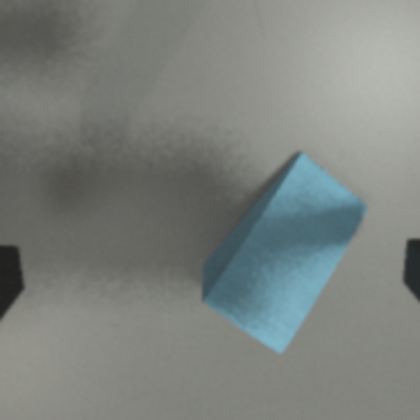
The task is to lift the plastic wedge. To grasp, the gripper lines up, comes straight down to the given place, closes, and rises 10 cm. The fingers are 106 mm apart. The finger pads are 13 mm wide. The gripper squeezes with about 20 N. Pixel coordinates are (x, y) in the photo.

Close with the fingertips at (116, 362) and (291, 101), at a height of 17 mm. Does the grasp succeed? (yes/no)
no
